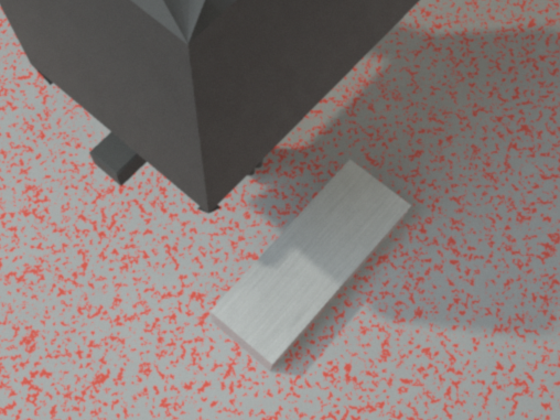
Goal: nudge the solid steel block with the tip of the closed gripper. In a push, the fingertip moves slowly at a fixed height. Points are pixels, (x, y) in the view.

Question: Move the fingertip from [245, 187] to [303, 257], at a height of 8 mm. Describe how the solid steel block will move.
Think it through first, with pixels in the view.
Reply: In the view, it goes mostly down.
The center of mass is at [310, 264].
The push's line passes through the center of mass.
Pushing down, through the center of mass, slides it with almost no turn.
Answer: It slides along with almost no turn.
